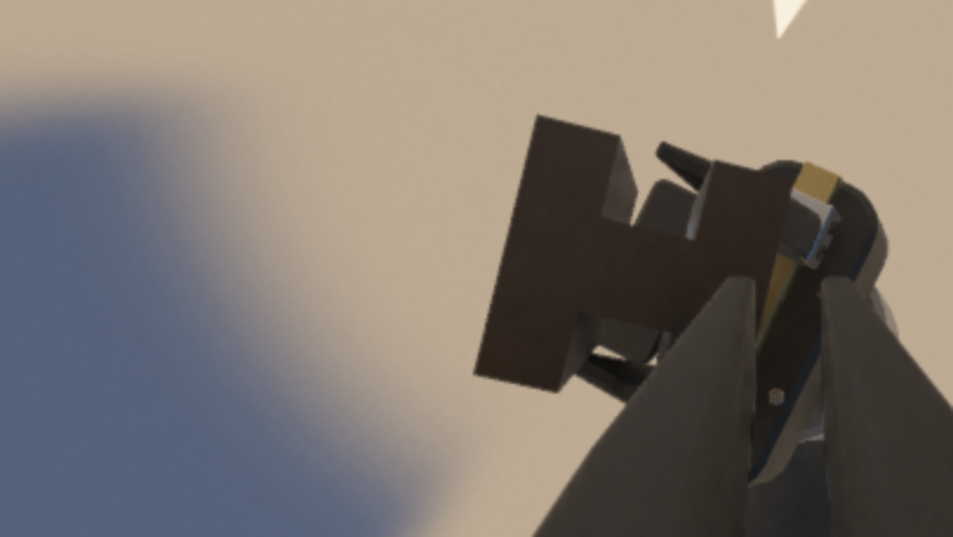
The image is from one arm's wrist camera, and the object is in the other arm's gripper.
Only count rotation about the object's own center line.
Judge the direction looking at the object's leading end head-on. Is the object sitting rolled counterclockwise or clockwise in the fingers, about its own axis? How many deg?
13 degrees counterclockwise
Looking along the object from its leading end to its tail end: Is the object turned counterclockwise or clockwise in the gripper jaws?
Counterclockwise
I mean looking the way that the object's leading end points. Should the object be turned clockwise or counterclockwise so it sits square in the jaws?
Counterclockwise
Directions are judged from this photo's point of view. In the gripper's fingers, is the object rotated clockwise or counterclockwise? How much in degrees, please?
13 degrees counterclockwise
